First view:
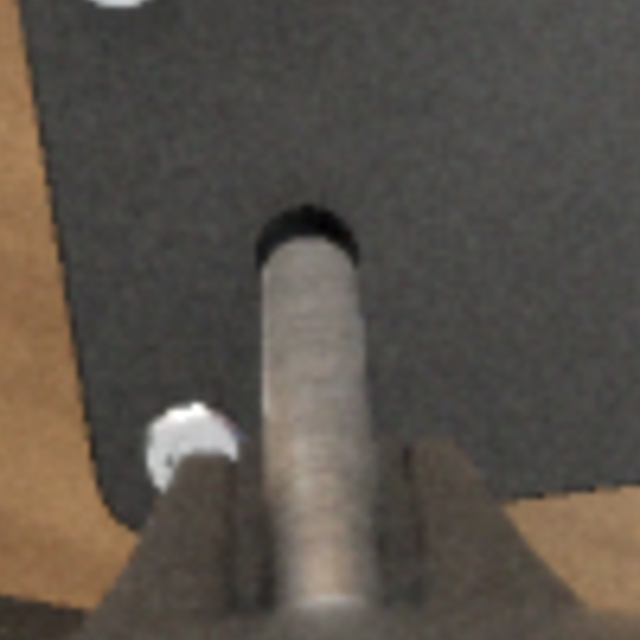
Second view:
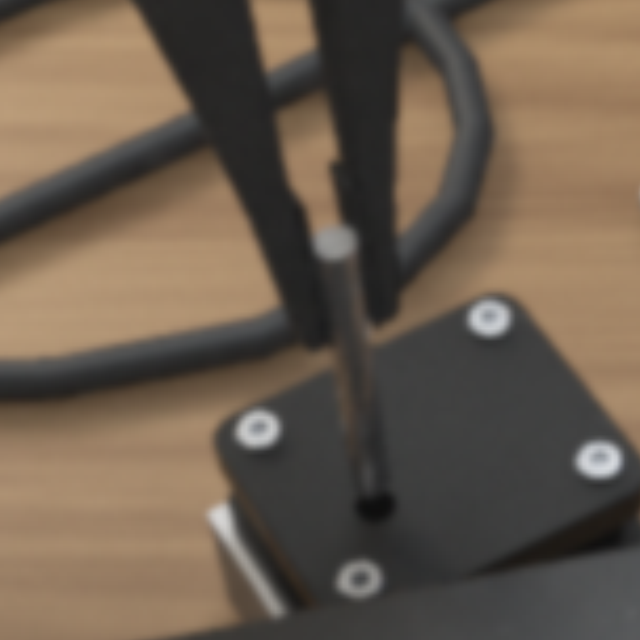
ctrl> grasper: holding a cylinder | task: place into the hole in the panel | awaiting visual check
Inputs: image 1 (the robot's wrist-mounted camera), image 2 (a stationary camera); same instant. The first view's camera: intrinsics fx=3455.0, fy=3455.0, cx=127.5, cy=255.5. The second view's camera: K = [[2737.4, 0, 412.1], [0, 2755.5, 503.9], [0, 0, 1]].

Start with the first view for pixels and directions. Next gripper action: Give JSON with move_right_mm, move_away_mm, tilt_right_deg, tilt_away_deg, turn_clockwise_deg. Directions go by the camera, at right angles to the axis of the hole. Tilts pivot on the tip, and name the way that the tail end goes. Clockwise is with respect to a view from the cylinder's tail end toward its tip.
{"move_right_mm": 0.0, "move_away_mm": 0.1, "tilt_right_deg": 0, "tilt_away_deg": 0, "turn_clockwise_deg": 0}
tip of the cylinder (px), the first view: [308, 283]
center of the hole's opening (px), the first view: [306, 254]
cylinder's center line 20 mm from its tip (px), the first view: [318, 435]
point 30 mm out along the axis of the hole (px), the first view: [321, 484]
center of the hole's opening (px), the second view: [375, 505]
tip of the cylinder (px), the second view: [371, 481]
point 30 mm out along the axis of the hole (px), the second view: [350, 345]
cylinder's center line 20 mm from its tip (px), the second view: [354, 374]
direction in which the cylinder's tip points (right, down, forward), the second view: [0.08, 0.60, 0.80]
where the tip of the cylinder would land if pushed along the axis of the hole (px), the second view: [375, 504]
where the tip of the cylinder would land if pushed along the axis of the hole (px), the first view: [306, 252]
